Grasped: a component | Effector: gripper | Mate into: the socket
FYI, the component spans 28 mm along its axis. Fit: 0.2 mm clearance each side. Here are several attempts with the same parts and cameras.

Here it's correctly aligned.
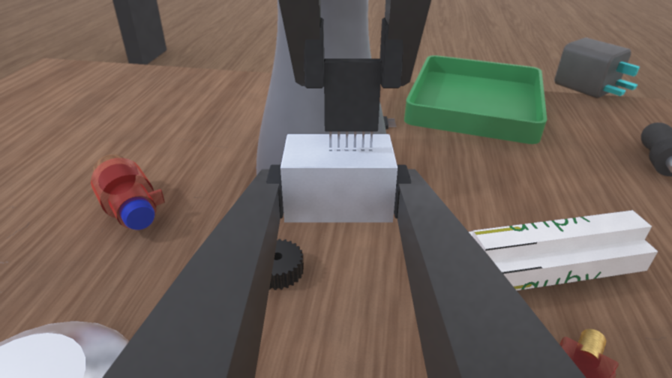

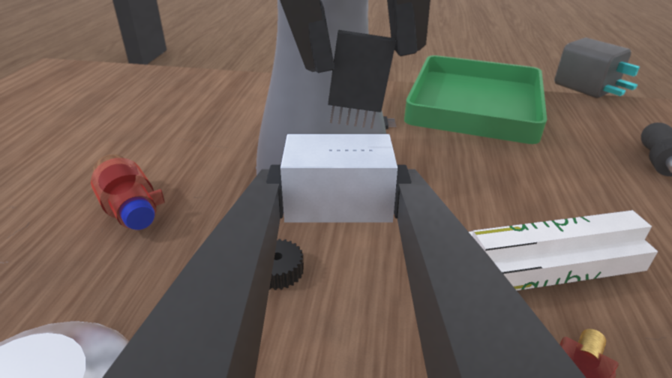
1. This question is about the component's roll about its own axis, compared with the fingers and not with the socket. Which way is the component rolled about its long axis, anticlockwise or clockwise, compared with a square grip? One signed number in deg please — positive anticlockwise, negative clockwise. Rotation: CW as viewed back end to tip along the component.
-6
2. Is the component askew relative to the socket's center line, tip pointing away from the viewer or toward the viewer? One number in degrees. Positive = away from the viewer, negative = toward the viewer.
0
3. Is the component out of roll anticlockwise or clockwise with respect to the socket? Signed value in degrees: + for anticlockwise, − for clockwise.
-1
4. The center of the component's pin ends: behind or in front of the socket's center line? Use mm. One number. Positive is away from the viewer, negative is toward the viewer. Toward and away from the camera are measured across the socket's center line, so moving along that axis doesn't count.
2.0
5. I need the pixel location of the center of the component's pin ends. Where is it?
(351, 125)
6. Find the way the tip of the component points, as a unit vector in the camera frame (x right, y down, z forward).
[-0.14, 0.84, 0.53]
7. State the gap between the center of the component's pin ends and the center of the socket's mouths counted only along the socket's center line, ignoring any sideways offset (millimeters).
7.6

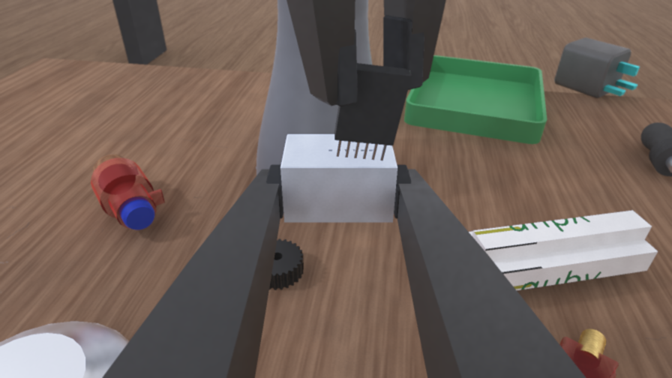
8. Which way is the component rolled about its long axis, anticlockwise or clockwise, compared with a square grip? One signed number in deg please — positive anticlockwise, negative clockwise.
-29
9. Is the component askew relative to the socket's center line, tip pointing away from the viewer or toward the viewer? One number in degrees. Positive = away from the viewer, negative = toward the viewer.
8
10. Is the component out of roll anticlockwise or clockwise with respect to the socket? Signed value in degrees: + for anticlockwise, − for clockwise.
2
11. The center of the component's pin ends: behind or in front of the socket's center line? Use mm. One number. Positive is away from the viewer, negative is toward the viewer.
-13.5
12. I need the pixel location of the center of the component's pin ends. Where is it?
(359, 157)
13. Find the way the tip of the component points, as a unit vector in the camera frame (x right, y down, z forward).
[-0.13, 0.76, 0.64]
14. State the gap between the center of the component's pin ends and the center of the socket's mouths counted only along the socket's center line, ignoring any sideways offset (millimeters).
4.6

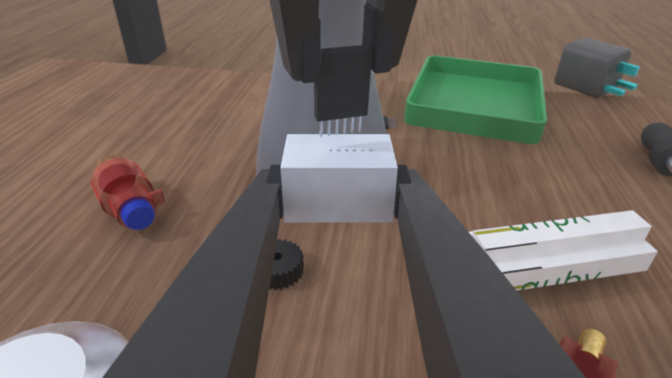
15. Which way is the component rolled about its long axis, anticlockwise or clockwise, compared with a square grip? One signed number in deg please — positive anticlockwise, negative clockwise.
-4
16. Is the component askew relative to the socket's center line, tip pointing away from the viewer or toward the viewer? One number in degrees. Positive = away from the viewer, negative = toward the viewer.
5
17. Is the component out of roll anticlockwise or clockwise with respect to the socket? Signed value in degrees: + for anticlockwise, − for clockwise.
17
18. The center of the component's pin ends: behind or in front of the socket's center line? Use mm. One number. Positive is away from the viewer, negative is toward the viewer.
3.9
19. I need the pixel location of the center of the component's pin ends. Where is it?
(340, 133)
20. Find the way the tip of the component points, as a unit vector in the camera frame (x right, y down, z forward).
[-0.02, 0.80, 0.61]
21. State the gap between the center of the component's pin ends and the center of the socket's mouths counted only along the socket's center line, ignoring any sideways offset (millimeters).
3.9

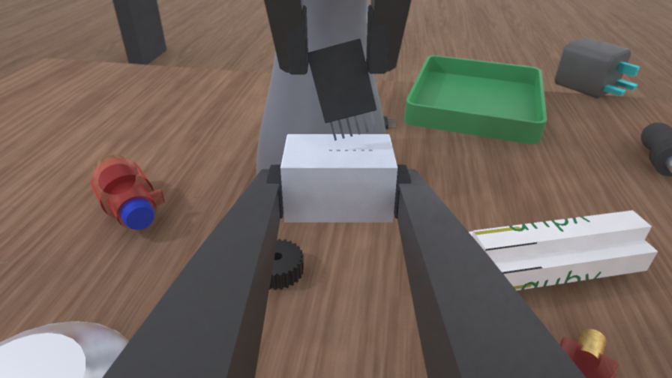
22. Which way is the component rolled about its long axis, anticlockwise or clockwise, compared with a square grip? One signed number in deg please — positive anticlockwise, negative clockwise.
-2
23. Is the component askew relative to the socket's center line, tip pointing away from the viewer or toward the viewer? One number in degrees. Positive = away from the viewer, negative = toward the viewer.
-14
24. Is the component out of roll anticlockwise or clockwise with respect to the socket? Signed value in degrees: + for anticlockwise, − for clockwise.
1
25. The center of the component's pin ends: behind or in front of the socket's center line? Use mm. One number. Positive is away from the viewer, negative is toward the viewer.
0.9
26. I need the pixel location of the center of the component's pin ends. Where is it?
(355, 135)
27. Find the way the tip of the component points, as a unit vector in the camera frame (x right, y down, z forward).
[0.25, 0.93, 0.28]
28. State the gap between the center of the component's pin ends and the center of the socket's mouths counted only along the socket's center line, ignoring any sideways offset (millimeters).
4.7

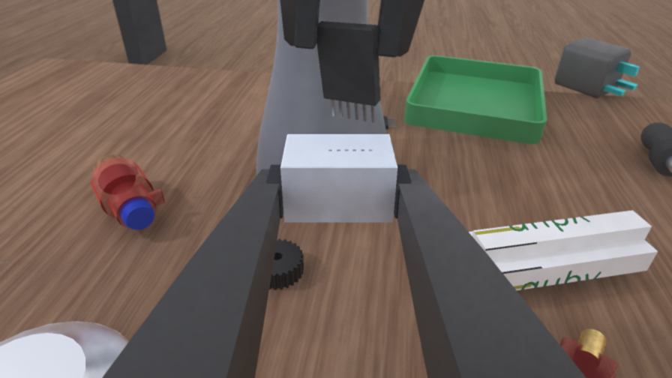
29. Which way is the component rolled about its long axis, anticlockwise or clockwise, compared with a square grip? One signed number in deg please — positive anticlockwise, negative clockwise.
-24
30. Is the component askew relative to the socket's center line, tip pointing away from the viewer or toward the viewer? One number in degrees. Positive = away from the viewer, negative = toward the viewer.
7
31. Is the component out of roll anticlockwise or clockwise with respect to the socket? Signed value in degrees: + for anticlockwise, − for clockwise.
-27
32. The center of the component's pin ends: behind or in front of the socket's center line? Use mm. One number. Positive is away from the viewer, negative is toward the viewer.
-3.8
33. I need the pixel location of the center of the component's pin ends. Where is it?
(353, 118)
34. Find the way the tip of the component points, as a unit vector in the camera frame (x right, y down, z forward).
[0.10, 0.77, 0.63]
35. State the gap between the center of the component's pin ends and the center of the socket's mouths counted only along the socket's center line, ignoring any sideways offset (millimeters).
12.3

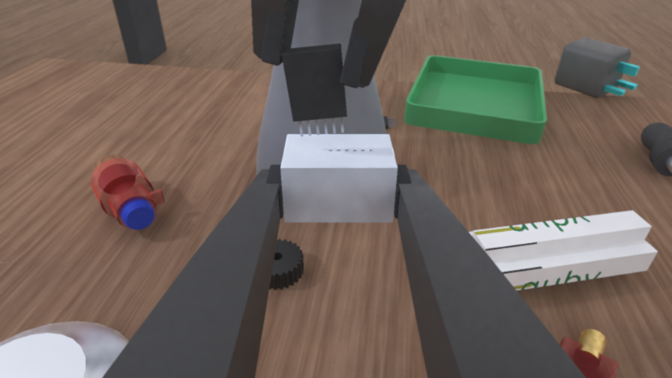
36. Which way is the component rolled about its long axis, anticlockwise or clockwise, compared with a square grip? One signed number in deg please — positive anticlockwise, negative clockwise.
15
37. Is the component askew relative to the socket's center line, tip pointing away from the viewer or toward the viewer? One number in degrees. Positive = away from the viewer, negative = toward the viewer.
8
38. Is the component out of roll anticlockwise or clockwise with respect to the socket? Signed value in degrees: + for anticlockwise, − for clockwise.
1
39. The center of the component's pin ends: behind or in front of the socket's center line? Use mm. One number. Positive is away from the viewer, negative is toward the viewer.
0.5
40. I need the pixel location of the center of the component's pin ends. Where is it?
(322, 133)
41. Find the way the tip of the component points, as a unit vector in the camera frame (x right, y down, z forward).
[0.09, 0.77, 0.63]
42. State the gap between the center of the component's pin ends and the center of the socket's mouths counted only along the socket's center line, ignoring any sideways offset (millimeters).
5.3
